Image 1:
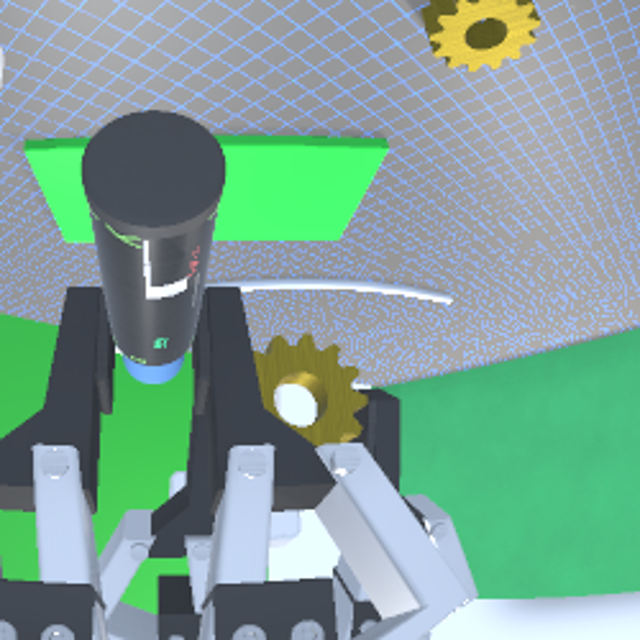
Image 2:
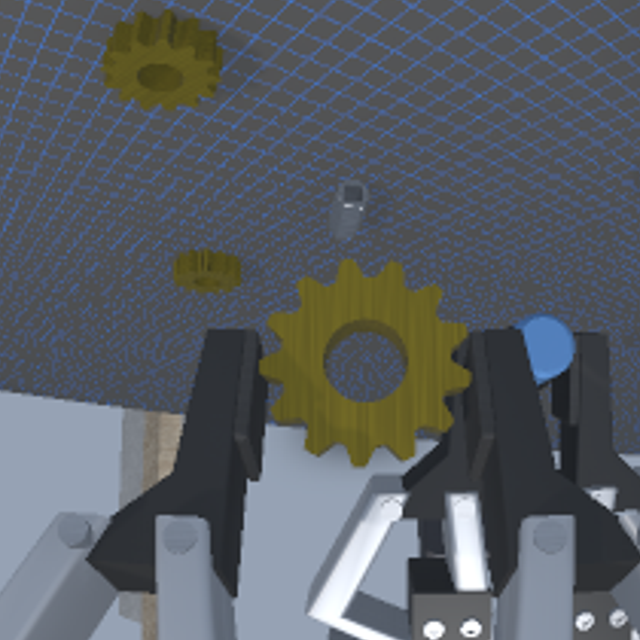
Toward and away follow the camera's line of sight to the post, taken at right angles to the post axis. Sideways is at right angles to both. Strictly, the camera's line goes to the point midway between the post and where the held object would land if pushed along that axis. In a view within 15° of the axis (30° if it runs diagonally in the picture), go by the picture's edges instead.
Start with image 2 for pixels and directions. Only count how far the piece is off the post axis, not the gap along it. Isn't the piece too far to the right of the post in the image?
No
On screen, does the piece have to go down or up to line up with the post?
Up
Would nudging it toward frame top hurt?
No
